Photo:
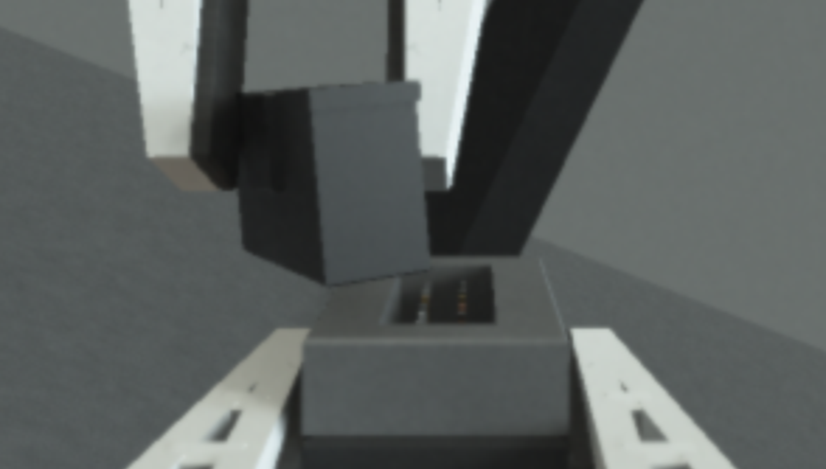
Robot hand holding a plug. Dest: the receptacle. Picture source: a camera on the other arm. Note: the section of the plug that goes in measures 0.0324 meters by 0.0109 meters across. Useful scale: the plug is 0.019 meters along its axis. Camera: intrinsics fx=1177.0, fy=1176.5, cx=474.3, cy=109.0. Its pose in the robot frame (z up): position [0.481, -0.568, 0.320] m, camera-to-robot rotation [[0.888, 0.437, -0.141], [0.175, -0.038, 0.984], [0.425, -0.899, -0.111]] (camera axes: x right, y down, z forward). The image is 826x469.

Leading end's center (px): [327, 260]
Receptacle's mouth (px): [442, 290]
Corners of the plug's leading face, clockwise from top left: [242, 251], [329, 239], [430, 271], [326, 288]
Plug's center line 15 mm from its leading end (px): [316, 125]
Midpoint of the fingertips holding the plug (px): [306, 174]
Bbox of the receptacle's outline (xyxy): [379, 264, 496, 323]
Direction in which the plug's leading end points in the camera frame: [0.08, 1.00, 0.04]
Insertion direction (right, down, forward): [0.00, 1.00, 0.04]
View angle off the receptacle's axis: 79.0°
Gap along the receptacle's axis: 2.9 mm
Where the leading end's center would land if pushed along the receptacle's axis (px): [328, 287]
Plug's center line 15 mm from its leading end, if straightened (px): [327, 125]
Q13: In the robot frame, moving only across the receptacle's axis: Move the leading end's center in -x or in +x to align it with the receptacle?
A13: +x
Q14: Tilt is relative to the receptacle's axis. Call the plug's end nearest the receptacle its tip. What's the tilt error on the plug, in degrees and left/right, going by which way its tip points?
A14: 4.5° right
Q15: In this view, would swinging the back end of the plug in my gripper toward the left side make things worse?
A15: Yes
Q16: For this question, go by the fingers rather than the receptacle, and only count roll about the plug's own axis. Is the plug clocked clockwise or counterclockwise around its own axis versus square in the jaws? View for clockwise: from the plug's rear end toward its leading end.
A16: Counterclockwise
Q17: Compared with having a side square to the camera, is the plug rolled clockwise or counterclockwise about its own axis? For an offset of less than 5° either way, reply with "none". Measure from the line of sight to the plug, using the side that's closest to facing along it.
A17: Counterclockwise
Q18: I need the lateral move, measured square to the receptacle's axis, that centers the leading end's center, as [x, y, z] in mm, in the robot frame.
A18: [11.6, 0.2, 5.5]
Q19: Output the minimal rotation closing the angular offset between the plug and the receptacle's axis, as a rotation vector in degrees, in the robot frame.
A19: [-1, 5, 0]
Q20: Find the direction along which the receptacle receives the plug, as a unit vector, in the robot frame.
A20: [0.43, 0.00, -0.90]
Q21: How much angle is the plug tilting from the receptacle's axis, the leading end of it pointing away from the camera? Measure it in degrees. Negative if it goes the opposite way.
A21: -0.5
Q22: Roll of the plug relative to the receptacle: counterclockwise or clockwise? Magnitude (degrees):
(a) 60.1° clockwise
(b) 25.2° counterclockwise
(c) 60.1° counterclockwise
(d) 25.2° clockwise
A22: b
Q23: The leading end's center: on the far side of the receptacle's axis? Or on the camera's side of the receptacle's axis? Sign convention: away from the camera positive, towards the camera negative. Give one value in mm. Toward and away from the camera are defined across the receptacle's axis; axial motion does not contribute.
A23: 3.0
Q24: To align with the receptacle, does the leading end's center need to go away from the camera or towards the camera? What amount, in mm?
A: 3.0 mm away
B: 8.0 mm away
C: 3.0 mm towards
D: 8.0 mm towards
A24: C
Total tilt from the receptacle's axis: 4.6°
